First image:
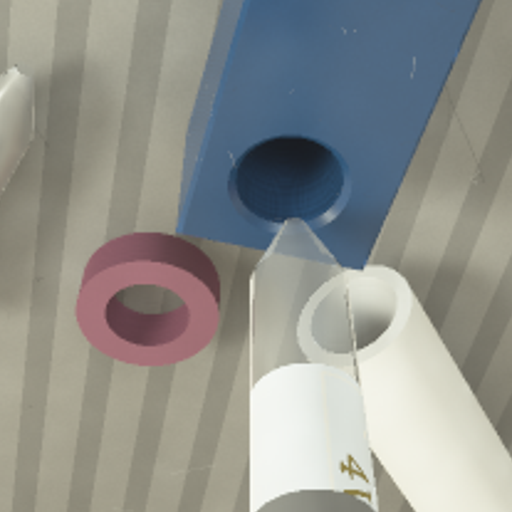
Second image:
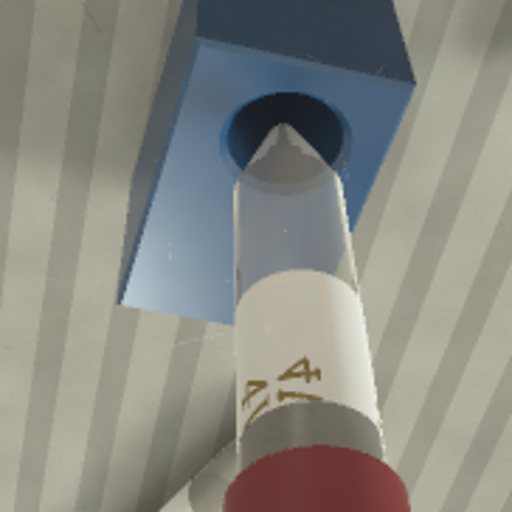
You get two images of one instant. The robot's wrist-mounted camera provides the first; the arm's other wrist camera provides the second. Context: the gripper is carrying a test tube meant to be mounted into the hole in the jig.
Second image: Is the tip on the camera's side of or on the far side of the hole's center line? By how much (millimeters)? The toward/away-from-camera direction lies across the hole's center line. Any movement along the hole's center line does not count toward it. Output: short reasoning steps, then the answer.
The second image: tip at (282, 134), hole at (285, 144)
The first image: tip at (294, 226), hole at (289, 186)
Let g be the gap along the axis, d the offset away from the second image's camera, and s the offset to the right in the second image
s ≈ -0.4 mm
In the second image it looks -1.7 mm out along the axis: 0.64 g + 0.77 d = -1.7
In the first image it looks 7.4 mm out along the axis: 0.6 g - 0.8 d = 7.4
Solving: g = 4.5 mm, d = -5.9 mm
Answer: Camera's side, 5.9 mm

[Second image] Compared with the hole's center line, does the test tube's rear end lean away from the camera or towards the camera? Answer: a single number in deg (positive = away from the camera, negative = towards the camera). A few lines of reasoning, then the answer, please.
Tip at (282, 134)
50 mm back along its center line: (305, 388)
If it were straight, that would be at (303, 396)
The difference has a component of 7.7 px towards the camera
At about 5.47 px/mm, that's 7.7 / 5.47 = 1.4 mm
Its rear end leans asin(1.4 / 50) = 2° that way, so its tip points away from the camera
Answer: -2

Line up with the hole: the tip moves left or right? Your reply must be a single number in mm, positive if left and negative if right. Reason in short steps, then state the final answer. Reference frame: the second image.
Tip at (282, 134), hole at (285, 144)
Gap along the axis ≈ 4.5 mm
Pushed straight in, it lands at (281, 117)
Its miss has a component of 2.1 px left
Scale that way ≈ 5.77 px/mm
Offset = 2.1 / 5.77 = 0.4 mm
Answer: -0.4
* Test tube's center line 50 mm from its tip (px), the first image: (310, 469)
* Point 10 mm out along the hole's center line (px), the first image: (292, 220)
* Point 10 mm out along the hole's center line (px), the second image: (288, 183)
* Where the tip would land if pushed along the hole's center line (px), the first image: (293, 211)
